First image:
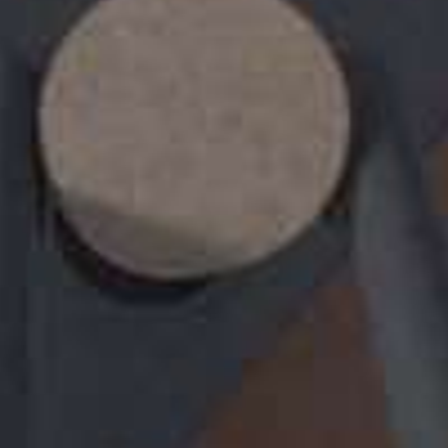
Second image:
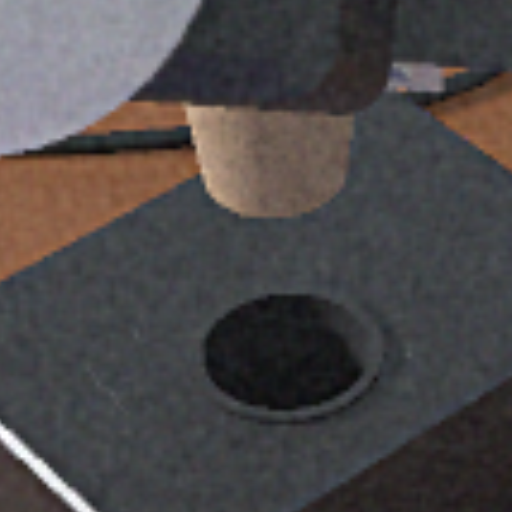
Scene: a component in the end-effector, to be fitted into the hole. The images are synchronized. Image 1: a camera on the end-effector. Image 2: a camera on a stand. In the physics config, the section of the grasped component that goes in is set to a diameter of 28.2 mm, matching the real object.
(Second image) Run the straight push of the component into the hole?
Yes. It's lined up and straight, so push it straight in.

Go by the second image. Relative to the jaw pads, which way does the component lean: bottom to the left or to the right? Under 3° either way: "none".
none

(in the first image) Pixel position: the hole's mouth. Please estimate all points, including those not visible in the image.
[148, 214]

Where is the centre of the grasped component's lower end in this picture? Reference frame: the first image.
[165, 179]

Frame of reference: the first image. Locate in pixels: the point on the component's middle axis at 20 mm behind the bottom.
[178, 154]

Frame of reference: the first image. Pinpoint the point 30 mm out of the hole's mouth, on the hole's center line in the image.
[161, 187]

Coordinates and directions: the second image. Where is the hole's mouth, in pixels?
[286, 350]

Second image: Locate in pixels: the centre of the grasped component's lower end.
[275, 171]

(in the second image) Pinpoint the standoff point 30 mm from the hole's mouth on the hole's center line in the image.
[278, 213]

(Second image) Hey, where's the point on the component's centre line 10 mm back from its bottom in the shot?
[272, 121]

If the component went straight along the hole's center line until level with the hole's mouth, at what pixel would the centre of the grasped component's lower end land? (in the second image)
[286, 351]

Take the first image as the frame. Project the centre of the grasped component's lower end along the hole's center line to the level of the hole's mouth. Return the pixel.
[148, 215]
